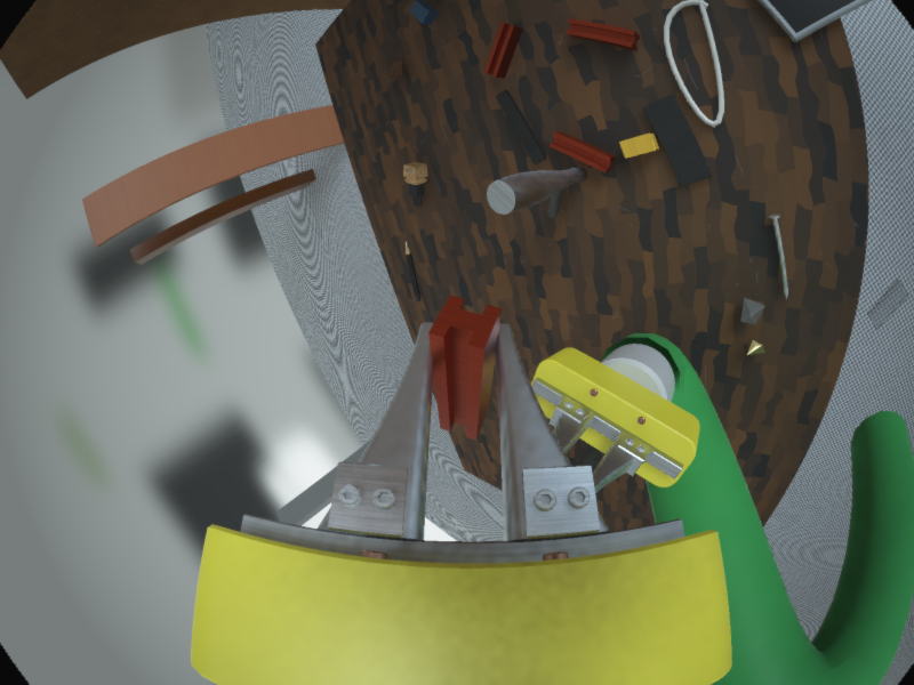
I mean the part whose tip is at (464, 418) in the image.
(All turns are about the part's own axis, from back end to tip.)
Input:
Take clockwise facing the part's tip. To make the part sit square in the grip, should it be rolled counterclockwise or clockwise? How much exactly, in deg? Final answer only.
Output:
Clockwise, 20°

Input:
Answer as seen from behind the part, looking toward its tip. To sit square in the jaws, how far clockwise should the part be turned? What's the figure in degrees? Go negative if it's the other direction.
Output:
-20

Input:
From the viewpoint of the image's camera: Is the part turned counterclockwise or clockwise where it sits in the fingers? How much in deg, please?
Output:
Clockwise, 20°

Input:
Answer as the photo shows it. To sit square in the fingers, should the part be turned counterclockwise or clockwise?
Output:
Counterclockwise
